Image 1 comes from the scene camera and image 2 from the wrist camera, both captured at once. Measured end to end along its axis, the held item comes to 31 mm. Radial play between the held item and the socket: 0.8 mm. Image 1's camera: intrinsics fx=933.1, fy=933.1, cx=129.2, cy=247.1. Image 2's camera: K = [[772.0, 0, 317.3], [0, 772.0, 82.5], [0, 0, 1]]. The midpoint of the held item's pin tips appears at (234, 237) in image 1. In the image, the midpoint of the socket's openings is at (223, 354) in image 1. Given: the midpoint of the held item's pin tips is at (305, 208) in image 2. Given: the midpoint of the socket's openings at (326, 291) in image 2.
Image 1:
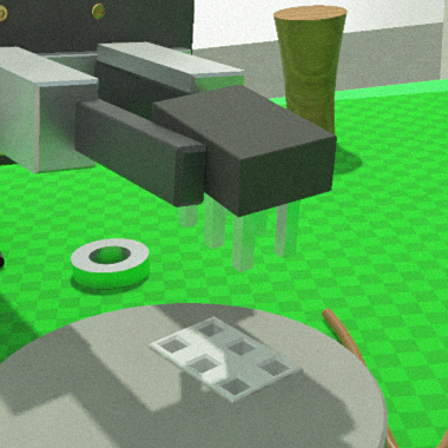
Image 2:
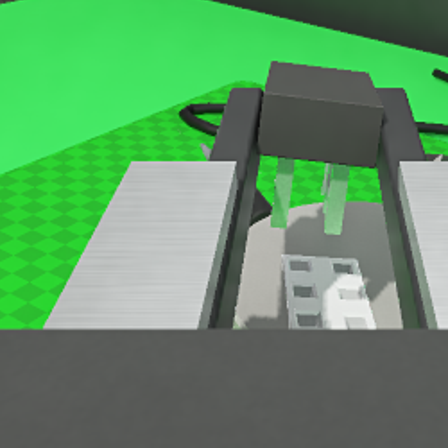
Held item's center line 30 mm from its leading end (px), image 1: (240, 122)
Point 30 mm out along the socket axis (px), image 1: (217, 242)
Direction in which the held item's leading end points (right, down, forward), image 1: [0.01, 0.86, 0.50]
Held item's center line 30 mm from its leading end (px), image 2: (321, 85)
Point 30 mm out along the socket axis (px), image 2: (344, 186)
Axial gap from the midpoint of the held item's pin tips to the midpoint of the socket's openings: 26 mm
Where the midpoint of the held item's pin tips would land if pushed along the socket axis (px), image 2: (290, 302)
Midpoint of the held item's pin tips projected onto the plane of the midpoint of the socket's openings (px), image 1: (238, 331)
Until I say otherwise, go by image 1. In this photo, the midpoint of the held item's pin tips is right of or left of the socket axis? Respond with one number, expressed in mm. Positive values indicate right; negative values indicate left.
4
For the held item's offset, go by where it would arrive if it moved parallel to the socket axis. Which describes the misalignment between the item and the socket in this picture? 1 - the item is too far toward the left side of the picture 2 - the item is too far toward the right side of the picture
2
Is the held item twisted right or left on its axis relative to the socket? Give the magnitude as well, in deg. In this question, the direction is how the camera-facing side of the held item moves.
Left, 6.3 degrees
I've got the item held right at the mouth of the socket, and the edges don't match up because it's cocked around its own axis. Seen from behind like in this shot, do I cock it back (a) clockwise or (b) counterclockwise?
b
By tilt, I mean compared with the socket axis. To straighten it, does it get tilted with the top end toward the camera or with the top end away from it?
Top away
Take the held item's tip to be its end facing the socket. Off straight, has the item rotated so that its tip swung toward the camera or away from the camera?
Away from the camera
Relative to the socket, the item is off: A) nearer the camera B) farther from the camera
B
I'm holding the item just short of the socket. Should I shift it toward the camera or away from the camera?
I should shift it toward the camera.
